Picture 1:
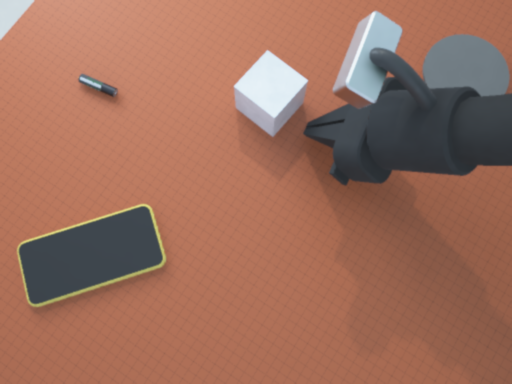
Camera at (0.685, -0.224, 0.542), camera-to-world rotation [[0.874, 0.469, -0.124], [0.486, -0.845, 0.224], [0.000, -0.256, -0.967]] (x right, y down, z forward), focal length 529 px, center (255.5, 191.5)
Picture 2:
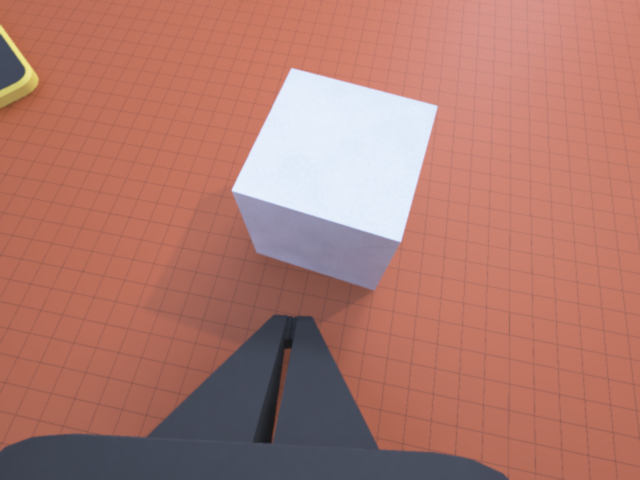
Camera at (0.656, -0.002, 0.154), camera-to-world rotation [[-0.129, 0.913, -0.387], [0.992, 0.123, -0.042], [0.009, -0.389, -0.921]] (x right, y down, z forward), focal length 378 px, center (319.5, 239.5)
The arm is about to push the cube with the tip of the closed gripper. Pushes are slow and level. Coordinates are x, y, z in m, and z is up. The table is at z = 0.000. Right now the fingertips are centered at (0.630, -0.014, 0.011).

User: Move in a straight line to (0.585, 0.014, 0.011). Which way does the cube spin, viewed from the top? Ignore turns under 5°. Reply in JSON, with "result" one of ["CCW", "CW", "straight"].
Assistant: {"result": "CCW"}

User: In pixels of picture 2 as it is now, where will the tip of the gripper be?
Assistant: (374, 221)

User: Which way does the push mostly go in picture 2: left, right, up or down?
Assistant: up
